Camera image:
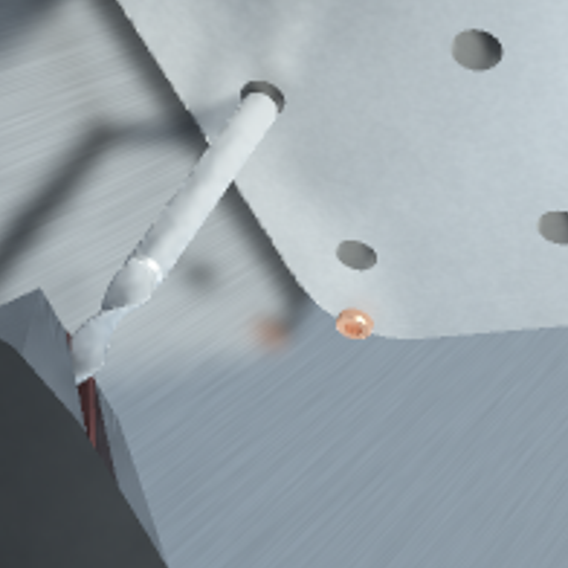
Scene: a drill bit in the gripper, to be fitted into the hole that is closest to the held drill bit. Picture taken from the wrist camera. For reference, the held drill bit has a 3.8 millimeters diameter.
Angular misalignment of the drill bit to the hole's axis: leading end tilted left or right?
right

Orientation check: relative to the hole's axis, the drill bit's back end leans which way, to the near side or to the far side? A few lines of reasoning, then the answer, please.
If it were straight, the drill bit would be seen about 45° from end-on
It's seen about 39° from end-on
Its back end leans 45 - 39 = 6° to the near side, so its leading end points to the far side
Final answer: near side
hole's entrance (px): (262, 98)
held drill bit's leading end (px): (261, 106)
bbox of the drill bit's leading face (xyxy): [244, 90, 278, 122]
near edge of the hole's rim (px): (269, 83)
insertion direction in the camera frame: [0.37, -0.74, 0.56]
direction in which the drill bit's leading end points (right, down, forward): [0.46, -0.62, 0.63]
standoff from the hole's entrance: 1.5 mm
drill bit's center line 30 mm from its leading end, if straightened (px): (160, 323)
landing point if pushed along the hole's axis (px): (265, 96)
